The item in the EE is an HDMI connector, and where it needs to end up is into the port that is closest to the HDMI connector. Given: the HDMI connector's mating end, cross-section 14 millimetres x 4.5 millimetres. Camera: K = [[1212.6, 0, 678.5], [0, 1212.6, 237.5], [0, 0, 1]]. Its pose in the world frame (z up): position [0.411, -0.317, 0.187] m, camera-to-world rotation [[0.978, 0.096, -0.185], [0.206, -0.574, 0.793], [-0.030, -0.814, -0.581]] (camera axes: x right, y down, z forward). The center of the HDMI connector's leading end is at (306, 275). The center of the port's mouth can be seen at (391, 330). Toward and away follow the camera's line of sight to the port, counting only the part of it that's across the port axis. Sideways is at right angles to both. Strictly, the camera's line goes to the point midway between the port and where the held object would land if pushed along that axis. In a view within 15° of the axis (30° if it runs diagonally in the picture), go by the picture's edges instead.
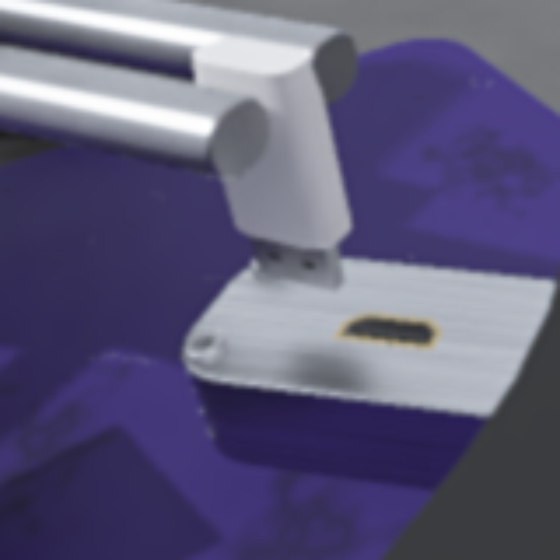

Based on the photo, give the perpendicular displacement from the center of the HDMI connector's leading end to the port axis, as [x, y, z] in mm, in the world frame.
[12.5, -0.3, 0.0]
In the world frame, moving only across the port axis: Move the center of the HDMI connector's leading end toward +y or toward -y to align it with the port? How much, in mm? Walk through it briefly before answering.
Move to the right ≈ 10.4 mm, along [0.85, 0.53, 0.00]
Move away from the viewer ≈ -6.9 mm, along [-0.53, 0.85, 0.00]
y: 10.4 × 0.53 + -6.9 × 0.85 = -0.4 mm
Answer: -y, 0.4 mm
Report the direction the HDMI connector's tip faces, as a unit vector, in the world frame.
[0.00, 0.00, -1.00]
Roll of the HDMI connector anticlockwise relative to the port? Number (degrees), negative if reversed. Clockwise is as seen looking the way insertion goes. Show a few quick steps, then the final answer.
Across its tip, its midline runs from (269, 266) to (344, 284)
Matched to the port, that would run from (264, 270) to (348, 280)
So it's rolled about 10° clockwise
Answer: -10
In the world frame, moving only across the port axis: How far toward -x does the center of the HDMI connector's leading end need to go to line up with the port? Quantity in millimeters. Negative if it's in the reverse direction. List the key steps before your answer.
Move to the right ≈ 10.4 mm, along [0.85, 0.53, 0.00]
Move away from the viewer ≈ -6.9 mm, along [-0.53, 0.85, 0.00]
x: 10.4 × 0.85 + -6.9 × -0.53 = 12.5 mm
Answer: -12.5
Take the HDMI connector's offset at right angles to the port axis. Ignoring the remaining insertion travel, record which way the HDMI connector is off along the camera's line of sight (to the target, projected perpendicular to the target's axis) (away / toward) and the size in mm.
Away, 6.9 mm
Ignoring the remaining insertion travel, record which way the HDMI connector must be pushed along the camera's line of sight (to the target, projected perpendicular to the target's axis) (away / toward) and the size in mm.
Toward, 6.9 mm
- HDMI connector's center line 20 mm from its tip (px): (277, 164)
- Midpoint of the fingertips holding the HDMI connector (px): (290, 101)
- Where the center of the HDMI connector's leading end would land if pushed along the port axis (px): (318, 320)
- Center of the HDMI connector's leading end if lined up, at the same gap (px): (381, 284)
